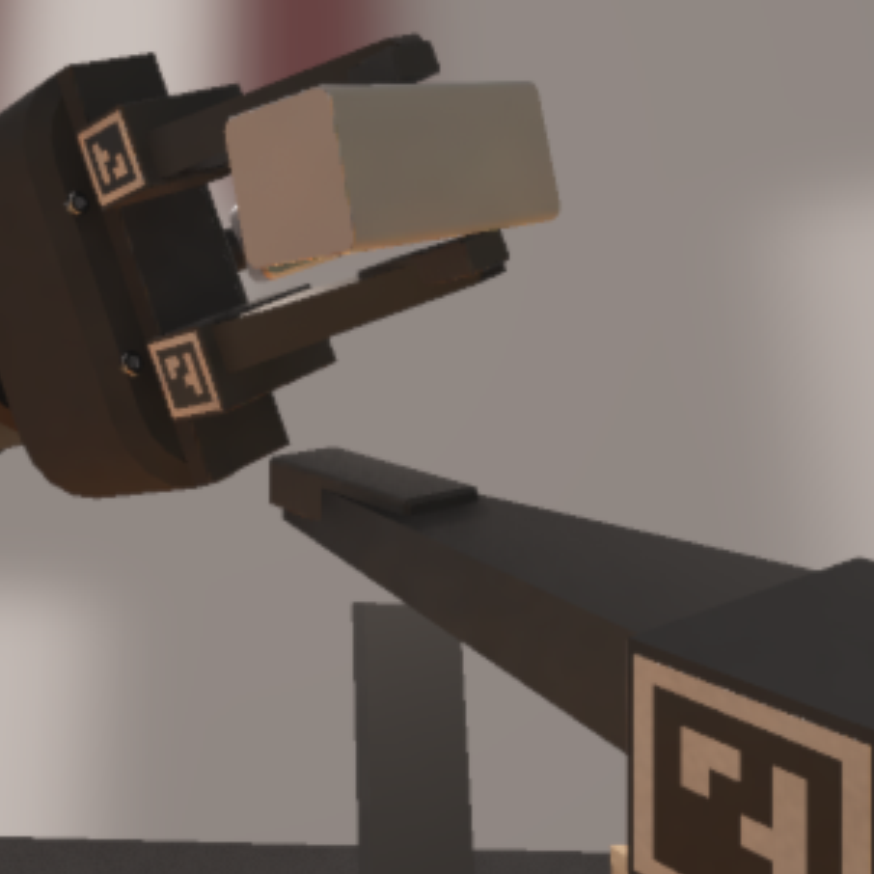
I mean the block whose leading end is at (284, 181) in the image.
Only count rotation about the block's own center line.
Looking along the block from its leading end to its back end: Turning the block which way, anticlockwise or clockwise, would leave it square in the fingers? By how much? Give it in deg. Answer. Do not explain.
anticlockwise, 6 degrees
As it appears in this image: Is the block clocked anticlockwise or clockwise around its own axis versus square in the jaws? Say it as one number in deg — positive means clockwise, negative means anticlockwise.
6
